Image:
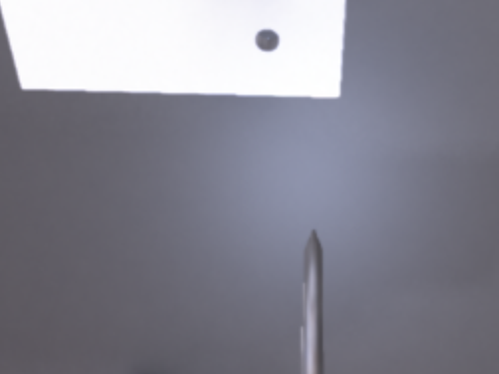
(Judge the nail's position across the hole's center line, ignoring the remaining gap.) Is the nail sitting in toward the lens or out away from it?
out
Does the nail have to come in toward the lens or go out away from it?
in
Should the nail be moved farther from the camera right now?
No
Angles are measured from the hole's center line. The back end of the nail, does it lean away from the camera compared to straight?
Yes
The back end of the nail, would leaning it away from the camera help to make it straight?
No
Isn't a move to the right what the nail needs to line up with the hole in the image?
No
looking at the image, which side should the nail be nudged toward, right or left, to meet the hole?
left
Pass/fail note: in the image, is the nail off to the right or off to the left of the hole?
Off to the right
